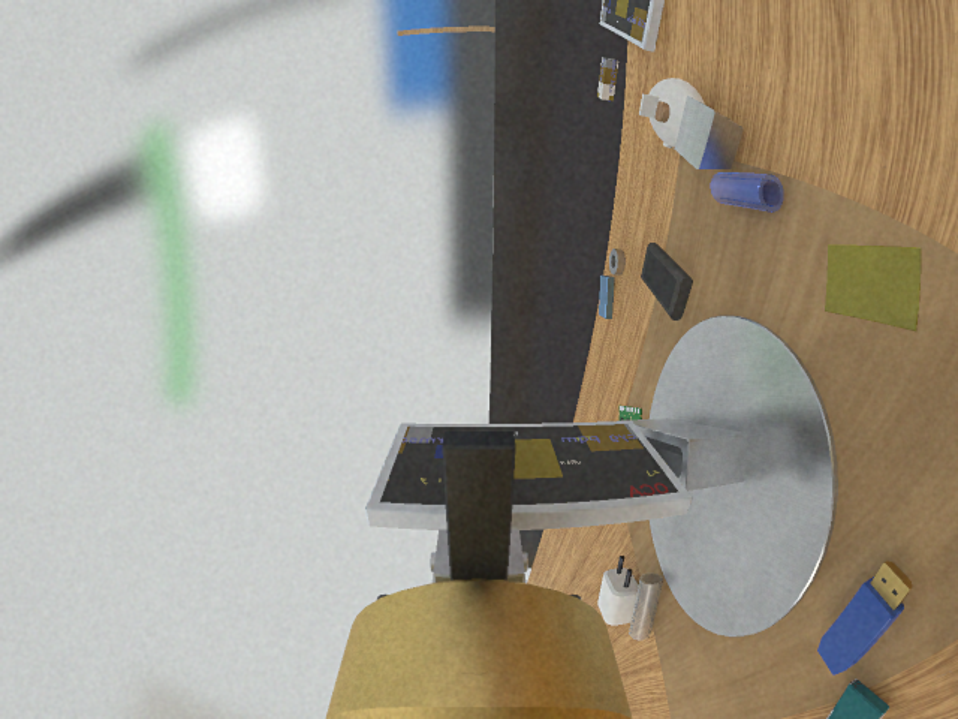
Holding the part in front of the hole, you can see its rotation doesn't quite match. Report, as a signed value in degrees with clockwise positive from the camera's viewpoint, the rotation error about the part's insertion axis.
+20 degrees
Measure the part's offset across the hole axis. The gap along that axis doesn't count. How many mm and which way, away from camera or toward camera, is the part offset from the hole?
22 mm toward the camera.
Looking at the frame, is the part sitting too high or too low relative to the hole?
Too low
